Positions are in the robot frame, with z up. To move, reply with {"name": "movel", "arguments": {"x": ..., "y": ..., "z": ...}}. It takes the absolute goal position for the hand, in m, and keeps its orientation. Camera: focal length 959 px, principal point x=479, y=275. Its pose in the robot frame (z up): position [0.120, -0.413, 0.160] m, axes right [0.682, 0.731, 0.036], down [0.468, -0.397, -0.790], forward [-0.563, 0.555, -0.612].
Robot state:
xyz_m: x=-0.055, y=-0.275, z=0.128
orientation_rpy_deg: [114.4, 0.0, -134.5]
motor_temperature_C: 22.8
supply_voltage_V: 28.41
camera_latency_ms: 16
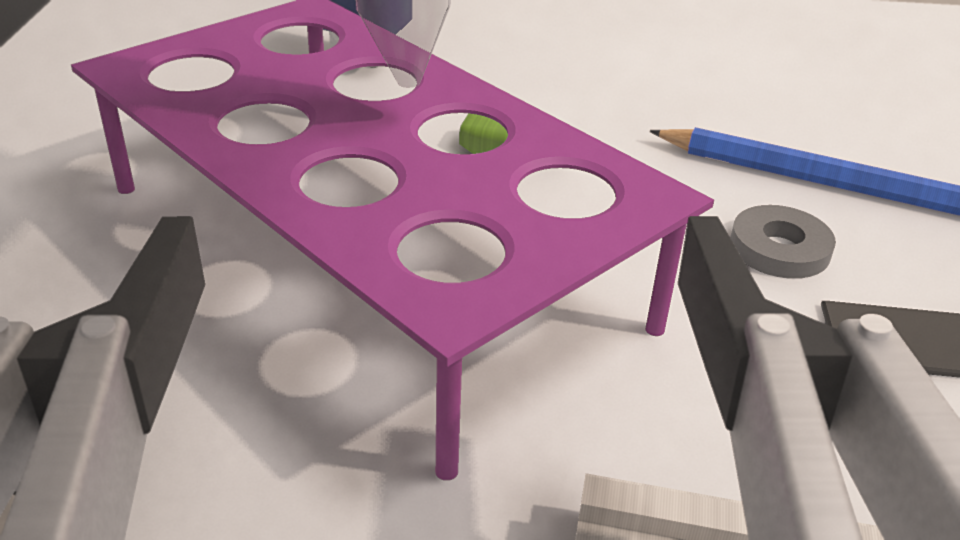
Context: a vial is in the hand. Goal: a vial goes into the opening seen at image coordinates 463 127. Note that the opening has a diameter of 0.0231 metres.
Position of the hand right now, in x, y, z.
x=-0.055, y=-0.275, z=0.128

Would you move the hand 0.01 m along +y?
{"name": "movel", "arguments": {"x": -0.055, "y": -0.265, "z": 0.128}}
